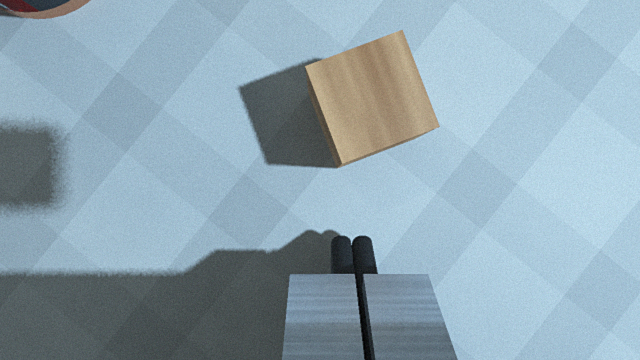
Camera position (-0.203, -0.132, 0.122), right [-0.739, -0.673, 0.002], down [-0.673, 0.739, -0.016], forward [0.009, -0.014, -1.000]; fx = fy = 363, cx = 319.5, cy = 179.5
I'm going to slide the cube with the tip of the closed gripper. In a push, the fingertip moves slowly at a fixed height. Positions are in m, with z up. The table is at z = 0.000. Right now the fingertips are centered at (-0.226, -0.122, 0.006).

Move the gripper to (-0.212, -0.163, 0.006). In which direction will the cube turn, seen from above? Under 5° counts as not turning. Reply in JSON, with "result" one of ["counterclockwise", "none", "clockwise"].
{"result": "counterclockwise"}
